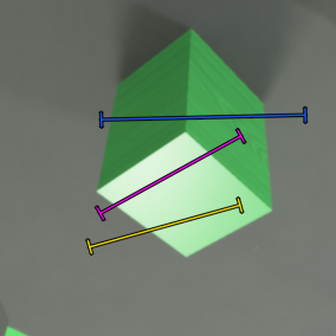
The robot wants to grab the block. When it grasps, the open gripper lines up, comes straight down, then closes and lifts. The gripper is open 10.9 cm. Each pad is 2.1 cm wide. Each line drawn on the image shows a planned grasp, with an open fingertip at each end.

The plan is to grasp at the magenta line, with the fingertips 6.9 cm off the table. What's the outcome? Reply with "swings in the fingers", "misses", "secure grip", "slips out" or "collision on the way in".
secure grip
